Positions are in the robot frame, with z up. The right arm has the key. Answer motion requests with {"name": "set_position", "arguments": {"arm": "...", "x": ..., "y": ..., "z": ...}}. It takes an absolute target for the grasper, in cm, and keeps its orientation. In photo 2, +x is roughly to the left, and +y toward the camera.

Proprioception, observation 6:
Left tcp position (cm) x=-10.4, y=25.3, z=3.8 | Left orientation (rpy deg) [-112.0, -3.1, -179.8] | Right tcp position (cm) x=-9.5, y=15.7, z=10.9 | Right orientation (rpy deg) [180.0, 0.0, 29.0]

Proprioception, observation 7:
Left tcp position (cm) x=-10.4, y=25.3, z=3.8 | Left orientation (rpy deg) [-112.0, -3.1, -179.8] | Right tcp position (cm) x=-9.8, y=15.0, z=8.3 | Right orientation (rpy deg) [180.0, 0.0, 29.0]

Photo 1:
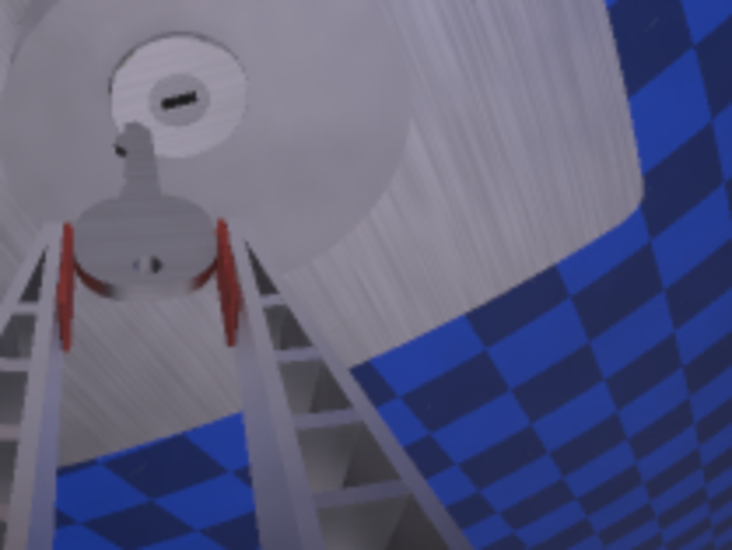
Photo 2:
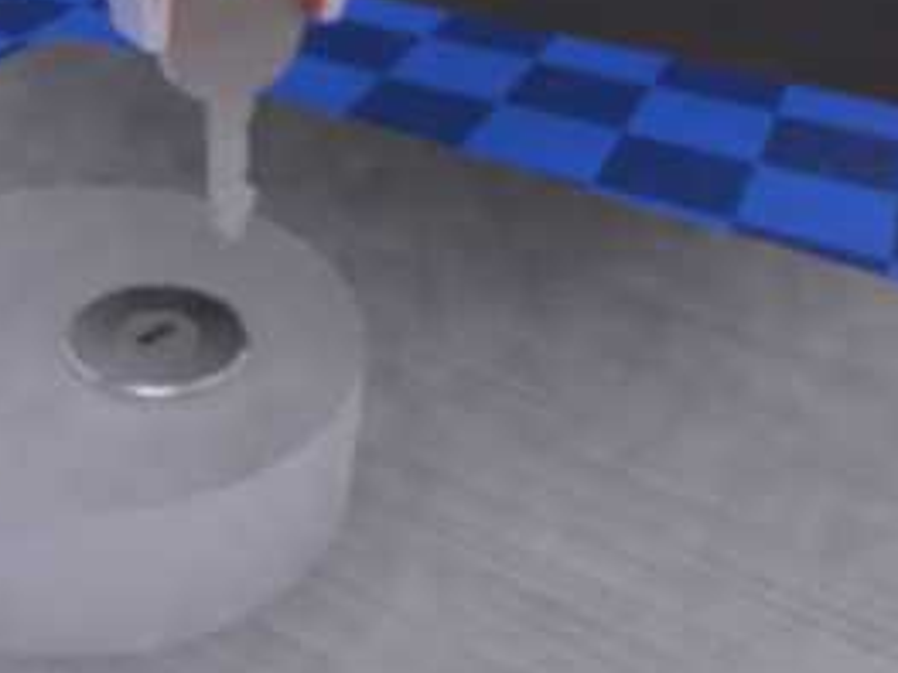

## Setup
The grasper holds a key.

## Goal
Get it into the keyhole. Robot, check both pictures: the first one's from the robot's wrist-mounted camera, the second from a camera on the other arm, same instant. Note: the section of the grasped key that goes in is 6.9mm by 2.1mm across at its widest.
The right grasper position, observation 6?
x=-9.5, y=15.7, z=10.9

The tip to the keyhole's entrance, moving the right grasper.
{"name": "set_position", "arguments": {"arm": "right", "x": -8.6, "y": 15.0, "z": 6.5}}

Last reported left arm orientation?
[-112.0, -3.1, -179.8]
